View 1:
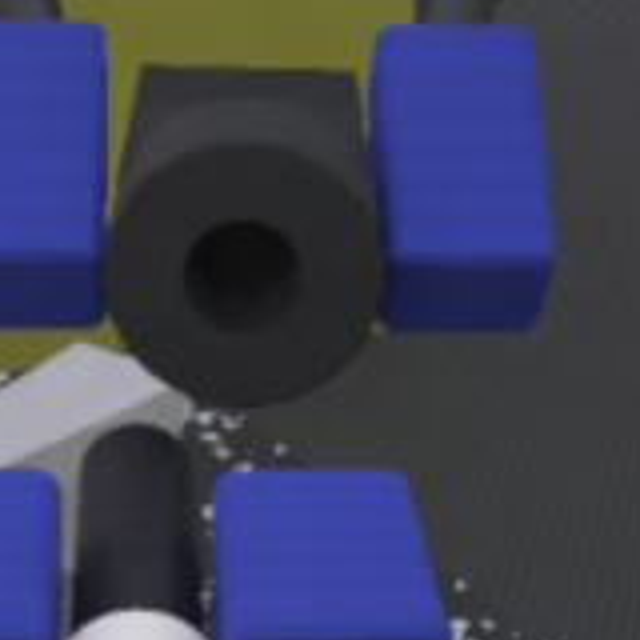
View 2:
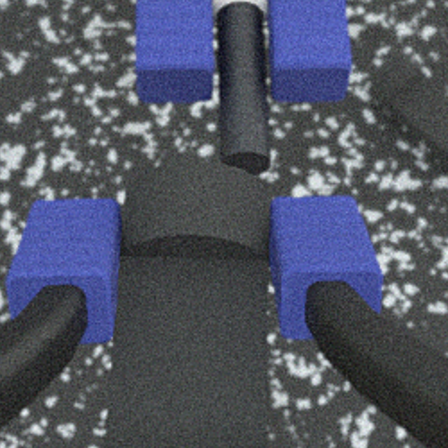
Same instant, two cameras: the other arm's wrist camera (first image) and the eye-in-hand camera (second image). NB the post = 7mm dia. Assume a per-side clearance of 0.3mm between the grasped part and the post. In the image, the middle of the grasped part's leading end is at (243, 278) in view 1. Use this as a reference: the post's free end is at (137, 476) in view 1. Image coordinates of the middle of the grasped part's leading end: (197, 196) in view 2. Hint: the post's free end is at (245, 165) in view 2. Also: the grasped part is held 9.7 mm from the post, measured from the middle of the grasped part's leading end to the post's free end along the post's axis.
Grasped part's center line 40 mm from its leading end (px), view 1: (247, 110)
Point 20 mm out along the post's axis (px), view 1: (137, 357)
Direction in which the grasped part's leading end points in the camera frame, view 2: [0.02, -0.90, 0.43]
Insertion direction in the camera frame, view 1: [0.05, 0.46, -0.89]
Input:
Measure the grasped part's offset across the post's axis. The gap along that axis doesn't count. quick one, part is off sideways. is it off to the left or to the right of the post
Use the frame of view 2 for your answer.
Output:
to the left
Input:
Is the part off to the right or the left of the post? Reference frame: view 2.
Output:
It's off to the left.
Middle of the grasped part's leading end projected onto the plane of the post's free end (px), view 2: (196, 128)
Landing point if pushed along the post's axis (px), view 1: (250, 331)
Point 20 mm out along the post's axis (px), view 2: (251, 302)
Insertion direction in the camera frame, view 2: [-0.03, -0.91, 0.42]
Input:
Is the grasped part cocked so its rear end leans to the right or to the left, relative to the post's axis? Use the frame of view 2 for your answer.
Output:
Left
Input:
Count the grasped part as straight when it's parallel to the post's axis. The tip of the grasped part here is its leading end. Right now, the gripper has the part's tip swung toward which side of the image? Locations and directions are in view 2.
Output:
Right
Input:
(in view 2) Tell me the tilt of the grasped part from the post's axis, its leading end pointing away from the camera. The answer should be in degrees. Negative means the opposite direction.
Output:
0.6
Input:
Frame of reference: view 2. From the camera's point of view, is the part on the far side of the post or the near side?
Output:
The near side
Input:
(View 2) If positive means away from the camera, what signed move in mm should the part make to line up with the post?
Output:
+9 mm
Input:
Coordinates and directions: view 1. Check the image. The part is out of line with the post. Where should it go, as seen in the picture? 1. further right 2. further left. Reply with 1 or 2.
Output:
2
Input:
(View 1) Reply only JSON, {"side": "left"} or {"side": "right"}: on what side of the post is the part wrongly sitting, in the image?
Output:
{"side": "right"}
